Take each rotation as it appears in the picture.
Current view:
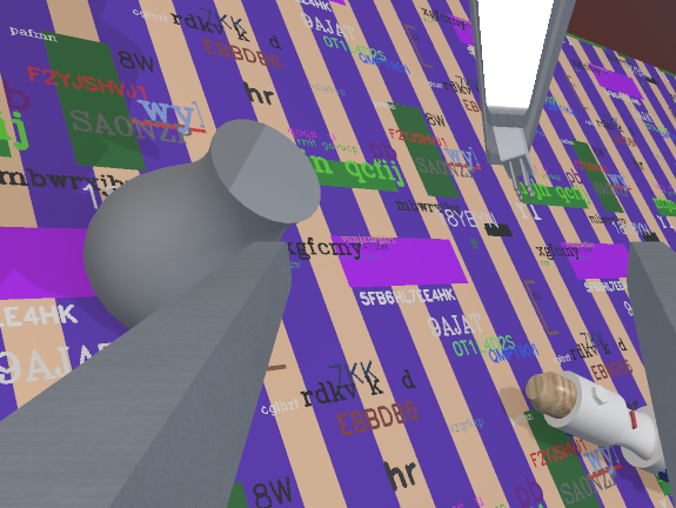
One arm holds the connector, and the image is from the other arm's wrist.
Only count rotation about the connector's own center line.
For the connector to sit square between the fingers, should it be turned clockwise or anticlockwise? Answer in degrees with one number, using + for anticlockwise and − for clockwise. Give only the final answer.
-16
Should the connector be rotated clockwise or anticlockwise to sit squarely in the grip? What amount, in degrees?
16° clockwise
